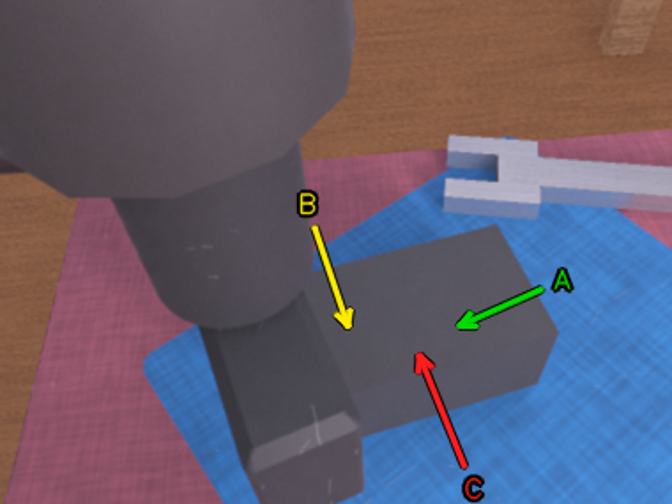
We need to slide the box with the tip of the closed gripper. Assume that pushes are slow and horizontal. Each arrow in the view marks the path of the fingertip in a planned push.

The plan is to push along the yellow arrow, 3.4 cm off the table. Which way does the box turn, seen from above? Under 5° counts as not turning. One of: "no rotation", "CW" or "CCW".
CCW
